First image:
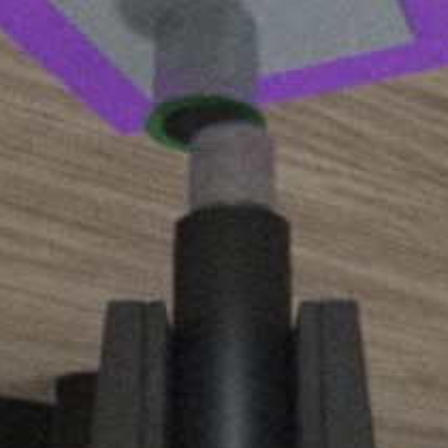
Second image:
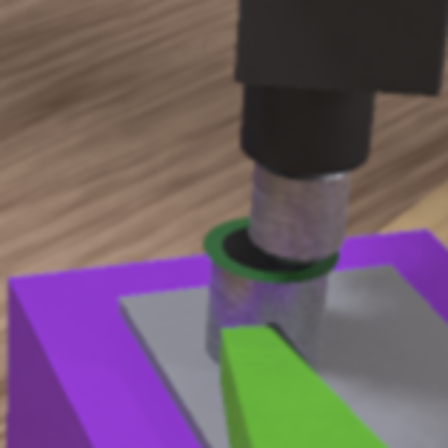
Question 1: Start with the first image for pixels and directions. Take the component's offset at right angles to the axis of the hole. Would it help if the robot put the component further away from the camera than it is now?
Yes
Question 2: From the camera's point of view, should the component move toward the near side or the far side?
Toward the far side.
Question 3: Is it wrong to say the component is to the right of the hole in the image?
No
